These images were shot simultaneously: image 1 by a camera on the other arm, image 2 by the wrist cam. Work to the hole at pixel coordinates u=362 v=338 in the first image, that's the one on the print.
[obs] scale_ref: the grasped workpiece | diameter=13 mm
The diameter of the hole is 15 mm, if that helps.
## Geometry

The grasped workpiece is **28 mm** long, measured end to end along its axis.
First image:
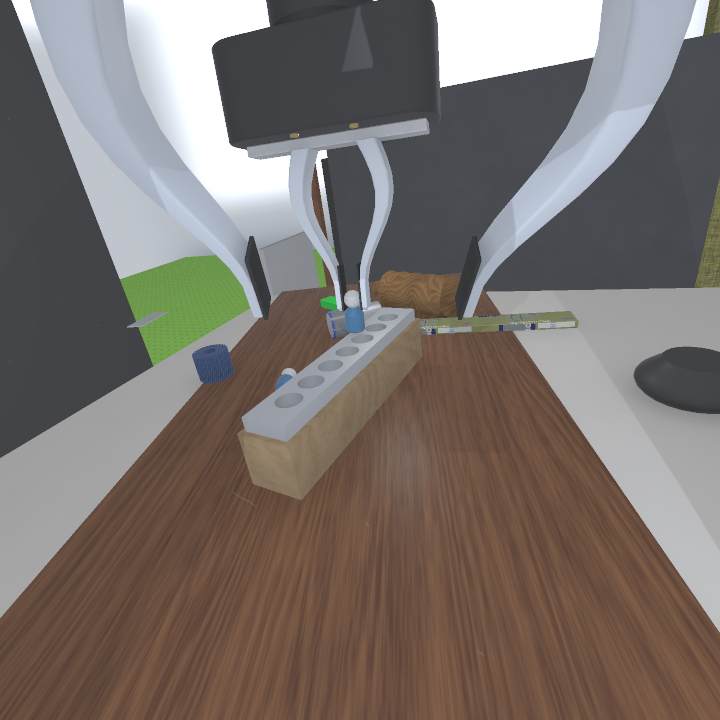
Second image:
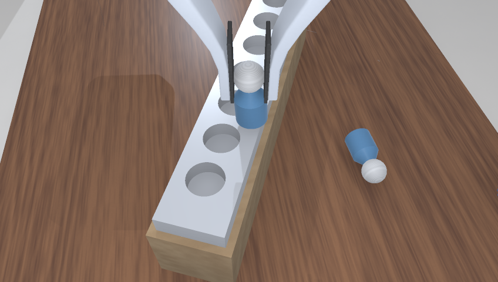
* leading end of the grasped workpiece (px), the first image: (355, 329)
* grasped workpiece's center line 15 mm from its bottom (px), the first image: (353, 308)
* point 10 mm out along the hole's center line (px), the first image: (360, 324)
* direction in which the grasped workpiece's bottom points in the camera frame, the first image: [0.08, 0.88, 0.47]
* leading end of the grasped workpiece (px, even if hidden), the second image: (251, 117)
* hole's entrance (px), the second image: (235, 102)
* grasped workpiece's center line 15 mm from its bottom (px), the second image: (249, 90)
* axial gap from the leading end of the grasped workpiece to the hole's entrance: 2.4 mm
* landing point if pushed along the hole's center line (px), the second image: (251, 121)
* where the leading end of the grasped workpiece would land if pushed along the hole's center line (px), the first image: (356, 332)

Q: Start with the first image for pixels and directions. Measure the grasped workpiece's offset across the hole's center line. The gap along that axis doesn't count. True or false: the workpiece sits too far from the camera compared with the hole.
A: True

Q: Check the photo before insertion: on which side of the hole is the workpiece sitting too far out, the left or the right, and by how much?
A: The left, 3.5 mm

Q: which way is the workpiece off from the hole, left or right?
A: left

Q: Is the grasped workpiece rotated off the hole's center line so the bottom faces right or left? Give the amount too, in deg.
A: 2° left

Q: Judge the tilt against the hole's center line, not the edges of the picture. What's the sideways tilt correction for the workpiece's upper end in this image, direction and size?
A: Left, 2°

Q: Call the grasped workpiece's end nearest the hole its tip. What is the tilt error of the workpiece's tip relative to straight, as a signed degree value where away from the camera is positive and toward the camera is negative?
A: +3°

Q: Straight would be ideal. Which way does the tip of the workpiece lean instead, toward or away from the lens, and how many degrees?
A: Away from the lens, 3°

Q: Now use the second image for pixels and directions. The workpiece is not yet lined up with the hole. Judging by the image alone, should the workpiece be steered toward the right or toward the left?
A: Toward the left

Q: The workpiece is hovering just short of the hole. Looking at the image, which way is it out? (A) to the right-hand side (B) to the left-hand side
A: A
